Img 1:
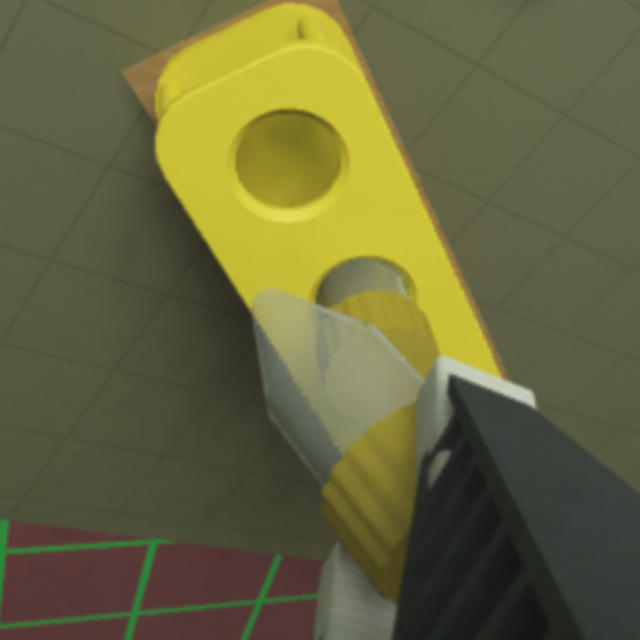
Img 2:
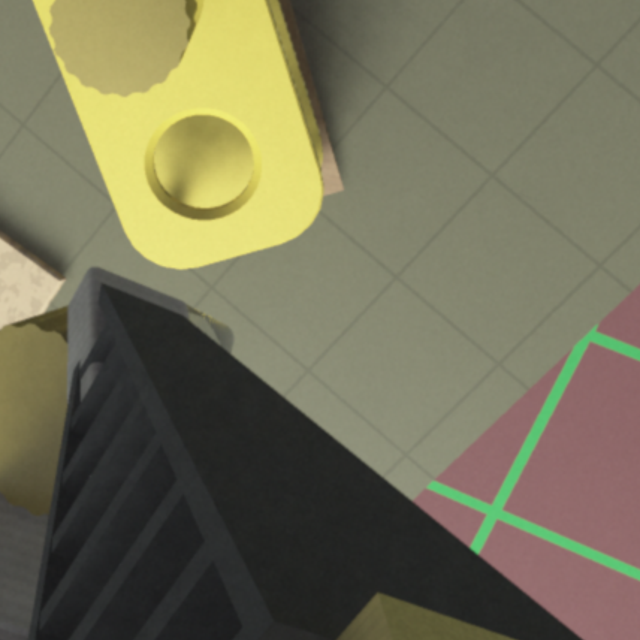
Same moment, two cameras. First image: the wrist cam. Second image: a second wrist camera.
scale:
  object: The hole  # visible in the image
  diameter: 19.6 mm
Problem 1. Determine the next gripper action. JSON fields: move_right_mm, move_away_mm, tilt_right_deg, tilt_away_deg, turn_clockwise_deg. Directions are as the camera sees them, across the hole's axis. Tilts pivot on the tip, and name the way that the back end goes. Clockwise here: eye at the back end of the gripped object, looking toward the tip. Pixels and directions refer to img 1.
{"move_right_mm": 7.6, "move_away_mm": 7.4, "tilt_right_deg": -23, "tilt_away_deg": -15, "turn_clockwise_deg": 0}
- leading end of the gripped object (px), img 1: (265, 301)
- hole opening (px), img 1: (289, 167)
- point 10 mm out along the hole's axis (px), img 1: (294, 191)
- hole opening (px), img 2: (202, 165)
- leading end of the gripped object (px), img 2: (220, 337)
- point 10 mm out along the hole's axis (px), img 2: (197, 183)
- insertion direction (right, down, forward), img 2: [0.17, -0.45, 0.87]
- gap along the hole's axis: 56.3 mm
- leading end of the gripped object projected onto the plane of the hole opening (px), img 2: (242, 201)
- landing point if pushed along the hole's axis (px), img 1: (240, 136)
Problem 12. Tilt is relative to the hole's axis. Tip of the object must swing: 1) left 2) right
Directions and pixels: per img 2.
1
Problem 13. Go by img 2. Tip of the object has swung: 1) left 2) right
2
